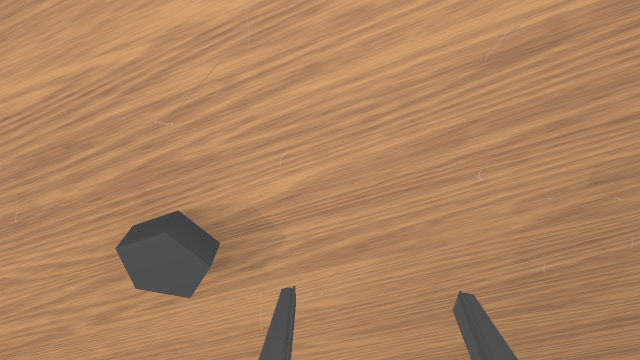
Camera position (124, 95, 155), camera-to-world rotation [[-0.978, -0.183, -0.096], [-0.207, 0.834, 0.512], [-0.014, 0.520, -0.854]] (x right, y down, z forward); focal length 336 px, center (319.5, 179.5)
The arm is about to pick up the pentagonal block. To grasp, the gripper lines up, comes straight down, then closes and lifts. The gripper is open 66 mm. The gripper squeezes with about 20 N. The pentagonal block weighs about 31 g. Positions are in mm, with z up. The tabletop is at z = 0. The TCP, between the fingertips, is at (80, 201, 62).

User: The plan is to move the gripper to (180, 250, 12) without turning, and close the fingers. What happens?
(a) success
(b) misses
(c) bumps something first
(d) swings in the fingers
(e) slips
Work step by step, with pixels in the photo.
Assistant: Open fingertips: (119, 254) and (232, 257)
Their height above the table: 12 mm
Way in: clear.
The fingers overlap it by 8 mm from their tips.
Width at the pads: 49 mm
Once gripped, the pads press on it head-on.
Weight: about 31 g
Center of mass: (170, 255), 3 mm horizontally from the middle of where it's gripped
The pads can hold that.
Answer: a
